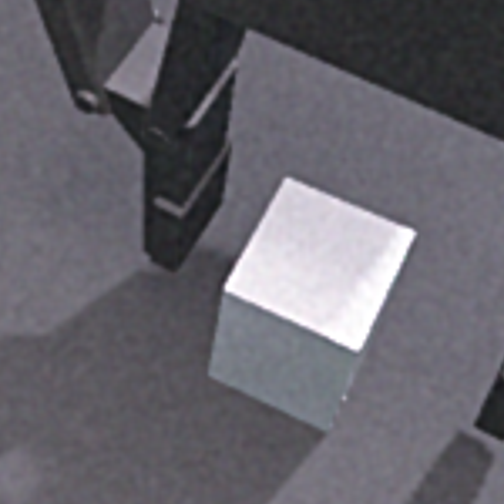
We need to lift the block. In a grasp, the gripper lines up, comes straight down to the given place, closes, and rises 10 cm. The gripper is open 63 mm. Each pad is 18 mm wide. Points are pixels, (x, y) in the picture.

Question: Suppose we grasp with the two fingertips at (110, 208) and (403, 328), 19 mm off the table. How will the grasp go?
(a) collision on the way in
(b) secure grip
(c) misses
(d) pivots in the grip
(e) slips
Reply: b
